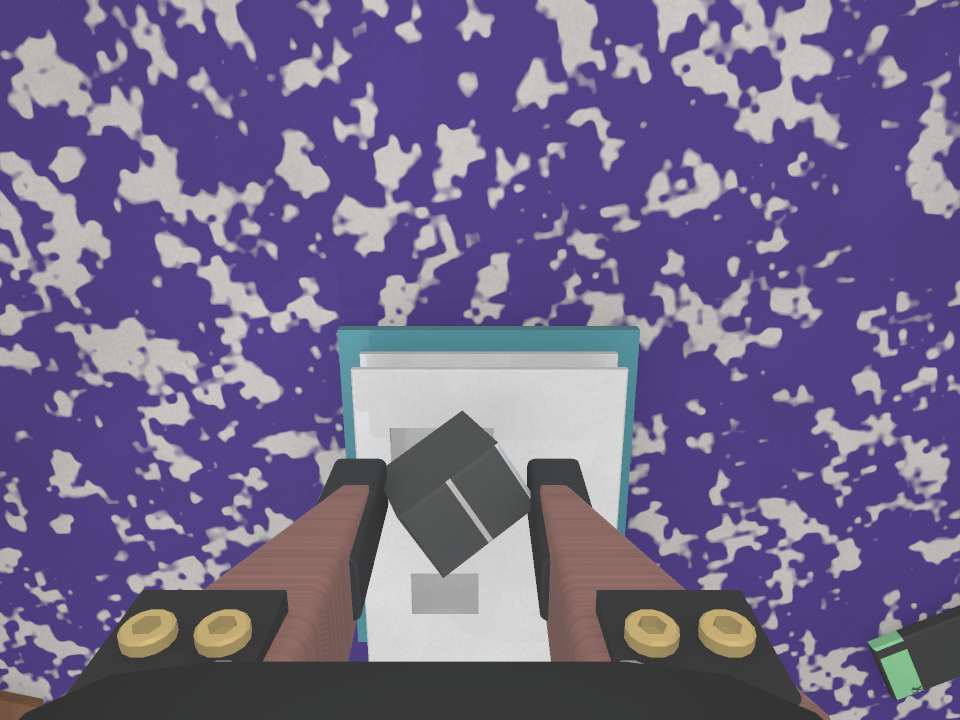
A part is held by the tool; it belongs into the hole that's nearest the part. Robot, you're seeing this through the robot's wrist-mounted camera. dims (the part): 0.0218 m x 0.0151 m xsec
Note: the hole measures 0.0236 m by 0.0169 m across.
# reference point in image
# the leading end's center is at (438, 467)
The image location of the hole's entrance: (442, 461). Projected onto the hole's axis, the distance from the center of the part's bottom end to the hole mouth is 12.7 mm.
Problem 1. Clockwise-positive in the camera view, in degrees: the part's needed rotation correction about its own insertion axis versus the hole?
31°
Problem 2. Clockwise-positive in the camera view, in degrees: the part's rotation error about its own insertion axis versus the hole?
-31°
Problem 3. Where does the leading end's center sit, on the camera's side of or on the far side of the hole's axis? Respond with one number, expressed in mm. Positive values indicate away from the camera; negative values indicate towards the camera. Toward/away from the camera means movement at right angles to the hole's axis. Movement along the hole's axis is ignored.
-5
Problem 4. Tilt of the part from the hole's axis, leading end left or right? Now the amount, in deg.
left, 17 deg
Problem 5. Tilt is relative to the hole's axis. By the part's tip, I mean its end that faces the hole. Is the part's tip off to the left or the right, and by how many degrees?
The left, 17°
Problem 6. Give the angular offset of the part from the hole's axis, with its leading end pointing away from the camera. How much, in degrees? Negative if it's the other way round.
+9
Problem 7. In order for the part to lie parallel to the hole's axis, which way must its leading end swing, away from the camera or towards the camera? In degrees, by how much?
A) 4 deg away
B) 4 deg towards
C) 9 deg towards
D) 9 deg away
C
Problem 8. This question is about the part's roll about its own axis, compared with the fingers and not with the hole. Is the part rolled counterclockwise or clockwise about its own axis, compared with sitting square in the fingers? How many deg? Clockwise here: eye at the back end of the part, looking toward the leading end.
counterclockwise, 32 deg
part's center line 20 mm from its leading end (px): (465, 504)
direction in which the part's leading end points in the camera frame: [-0.31, -0.19, 0.93]
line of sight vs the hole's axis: 26 deg
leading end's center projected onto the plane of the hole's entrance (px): (441, 442)
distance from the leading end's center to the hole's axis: 5 mm
